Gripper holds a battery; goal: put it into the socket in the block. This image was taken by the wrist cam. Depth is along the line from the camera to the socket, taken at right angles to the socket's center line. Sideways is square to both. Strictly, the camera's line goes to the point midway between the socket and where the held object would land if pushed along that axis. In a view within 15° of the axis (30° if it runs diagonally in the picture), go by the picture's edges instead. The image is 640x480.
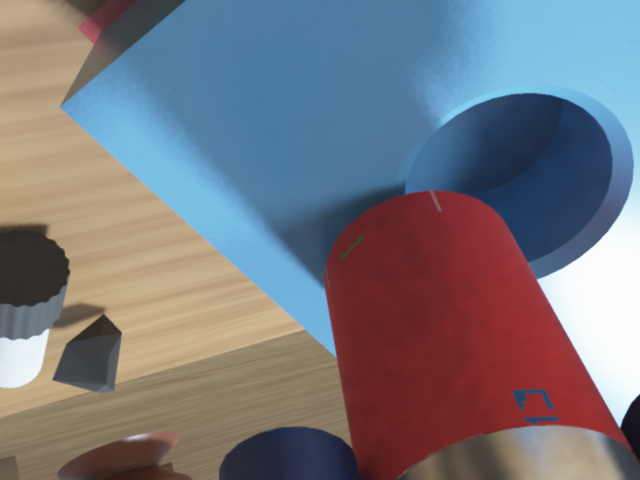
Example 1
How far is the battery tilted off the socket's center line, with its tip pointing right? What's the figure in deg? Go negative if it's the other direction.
-3

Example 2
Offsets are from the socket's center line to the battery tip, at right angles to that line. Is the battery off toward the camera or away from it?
away

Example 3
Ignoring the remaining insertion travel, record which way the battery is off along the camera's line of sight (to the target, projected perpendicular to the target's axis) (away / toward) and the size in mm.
Away, 4.5 mm
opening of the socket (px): (511, 196)
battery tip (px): (418, 269)
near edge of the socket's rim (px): (485, 109)
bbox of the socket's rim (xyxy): [407, 100, 618, 277]
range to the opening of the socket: 9.4 cm
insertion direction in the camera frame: [-0.05, -0.60, 0.80]
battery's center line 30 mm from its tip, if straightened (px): (468, 458)
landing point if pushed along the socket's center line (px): (415, 259)
